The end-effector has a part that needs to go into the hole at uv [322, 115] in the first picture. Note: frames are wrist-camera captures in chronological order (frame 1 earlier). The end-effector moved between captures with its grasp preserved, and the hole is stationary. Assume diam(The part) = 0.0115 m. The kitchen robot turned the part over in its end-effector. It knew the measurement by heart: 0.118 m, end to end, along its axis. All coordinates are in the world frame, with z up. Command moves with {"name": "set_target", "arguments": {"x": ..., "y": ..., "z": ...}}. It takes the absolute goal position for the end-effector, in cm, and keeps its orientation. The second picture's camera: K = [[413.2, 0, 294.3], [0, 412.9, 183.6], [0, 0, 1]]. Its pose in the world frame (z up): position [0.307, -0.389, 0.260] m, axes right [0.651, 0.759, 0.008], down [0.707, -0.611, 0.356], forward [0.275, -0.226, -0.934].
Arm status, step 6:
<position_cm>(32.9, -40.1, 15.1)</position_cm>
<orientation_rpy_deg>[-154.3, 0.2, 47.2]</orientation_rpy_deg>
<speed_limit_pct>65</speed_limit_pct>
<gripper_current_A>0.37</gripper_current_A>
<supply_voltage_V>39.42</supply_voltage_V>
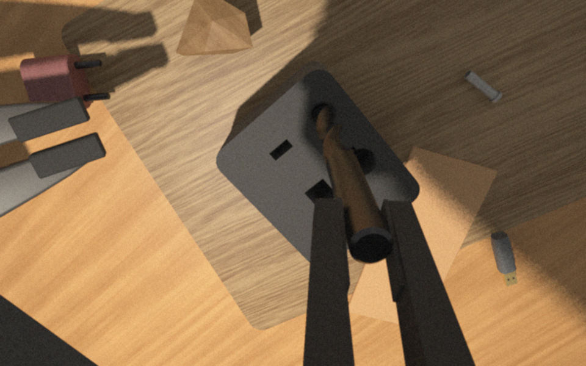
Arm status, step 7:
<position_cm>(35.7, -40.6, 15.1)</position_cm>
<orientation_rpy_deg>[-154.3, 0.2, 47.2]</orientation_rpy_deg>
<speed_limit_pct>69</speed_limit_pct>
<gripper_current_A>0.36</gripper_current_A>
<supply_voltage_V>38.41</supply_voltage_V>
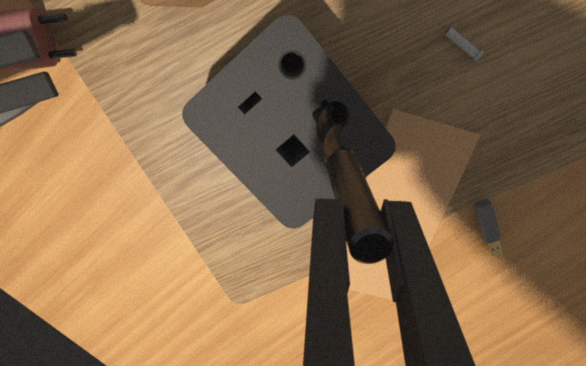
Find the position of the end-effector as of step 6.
(32.9, -40.1, 15.1)
